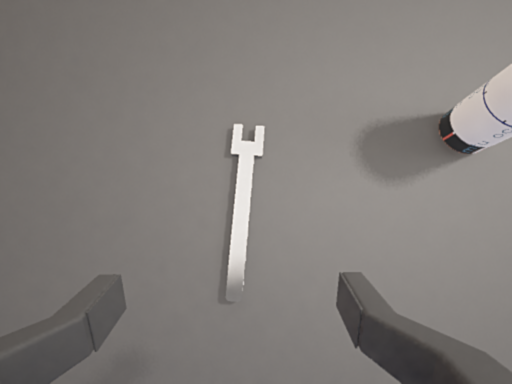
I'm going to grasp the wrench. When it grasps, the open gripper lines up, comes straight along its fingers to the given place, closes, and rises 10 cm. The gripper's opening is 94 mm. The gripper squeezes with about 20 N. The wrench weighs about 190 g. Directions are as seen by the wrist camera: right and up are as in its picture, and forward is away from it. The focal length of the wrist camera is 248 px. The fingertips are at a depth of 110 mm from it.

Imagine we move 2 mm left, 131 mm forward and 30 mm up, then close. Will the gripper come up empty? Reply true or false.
false

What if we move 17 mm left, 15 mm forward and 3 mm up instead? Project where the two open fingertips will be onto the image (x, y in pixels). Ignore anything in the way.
[105, 273] and [293, 271]

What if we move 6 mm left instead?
[111, 291] and [324, 289]

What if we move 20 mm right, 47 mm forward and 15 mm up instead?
[195, 237] and [344, 236]

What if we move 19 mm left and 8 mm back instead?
[65, 299] and [296, 297]
